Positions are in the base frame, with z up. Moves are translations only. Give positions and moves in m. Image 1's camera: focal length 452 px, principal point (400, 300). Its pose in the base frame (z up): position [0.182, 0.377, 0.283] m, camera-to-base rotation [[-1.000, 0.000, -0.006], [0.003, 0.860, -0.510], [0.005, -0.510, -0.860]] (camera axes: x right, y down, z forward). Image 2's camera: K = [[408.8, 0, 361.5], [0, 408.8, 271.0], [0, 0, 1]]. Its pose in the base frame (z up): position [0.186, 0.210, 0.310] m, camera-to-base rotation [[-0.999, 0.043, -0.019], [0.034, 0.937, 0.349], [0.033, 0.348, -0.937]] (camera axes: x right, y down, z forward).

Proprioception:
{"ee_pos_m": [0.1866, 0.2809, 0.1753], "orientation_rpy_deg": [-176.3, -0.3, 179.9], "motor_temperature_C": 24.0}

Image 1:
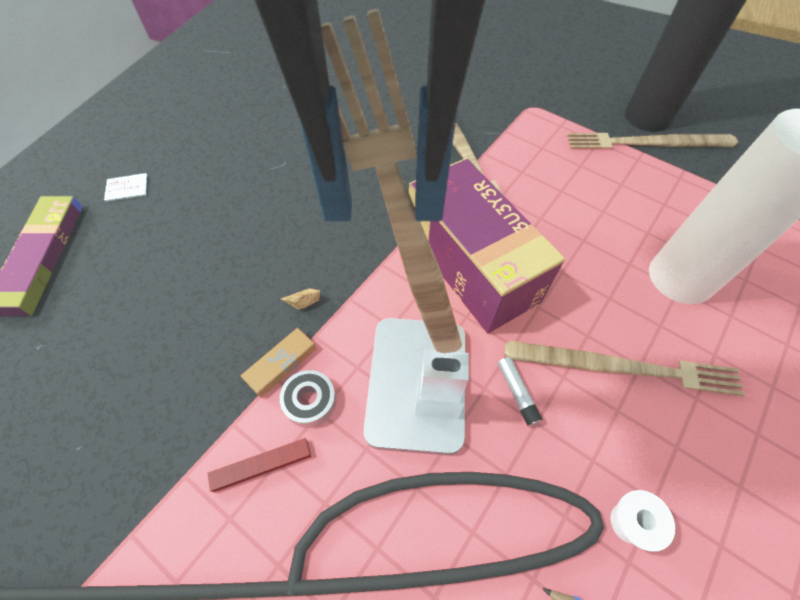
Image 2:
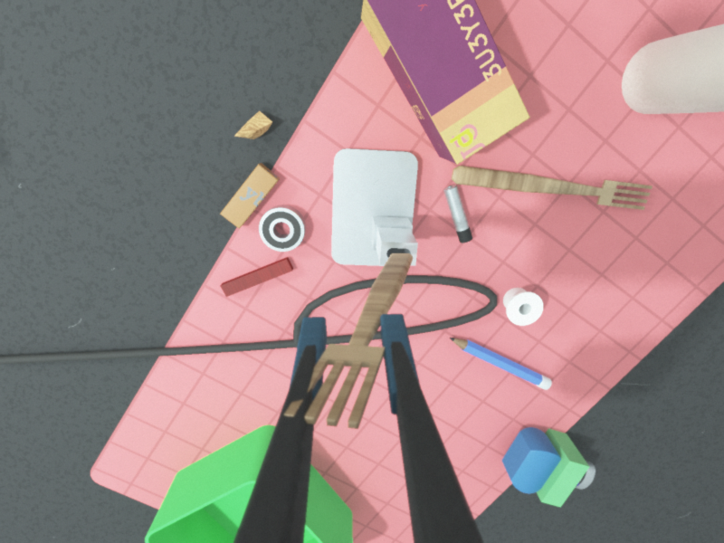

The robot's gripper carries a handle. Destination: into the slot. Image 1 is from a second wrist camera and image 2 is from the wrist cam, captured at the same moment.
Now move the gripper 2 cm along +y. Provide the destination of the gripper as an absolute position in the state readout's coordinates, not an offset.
[0.1866, 0.3009, 0.1753]
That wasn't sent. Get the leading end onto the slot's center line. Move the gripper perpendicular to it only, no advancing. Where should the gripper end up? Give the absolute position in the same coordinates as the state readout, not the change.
[0.1871, 0.2835, 0.1753]
